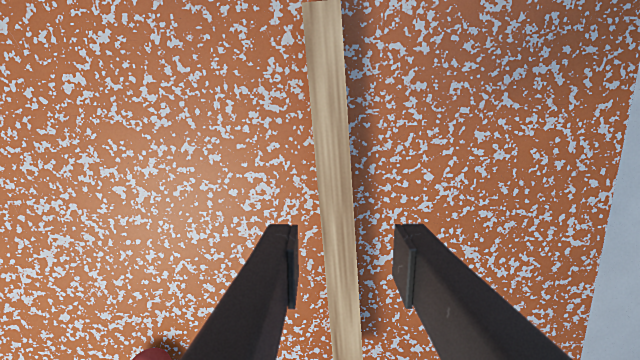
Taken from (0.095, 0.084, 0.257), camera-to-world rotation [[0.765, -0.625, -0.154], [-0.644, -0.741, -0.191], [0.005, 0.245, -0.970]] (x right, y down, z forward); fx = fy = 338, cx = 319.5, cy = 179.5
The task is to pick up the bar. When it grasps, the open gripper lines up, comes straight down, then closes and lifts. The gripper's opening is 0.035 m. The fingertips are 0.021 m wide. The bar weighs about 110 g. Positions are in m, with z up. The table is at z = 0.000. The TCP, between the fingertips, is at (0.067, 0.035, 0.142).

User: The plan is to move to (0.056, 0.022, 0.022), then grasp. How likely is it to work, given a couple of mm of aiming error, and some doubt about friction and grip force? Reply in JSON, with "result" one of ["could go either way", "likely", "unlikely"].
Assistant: {"result": "could go either way"}
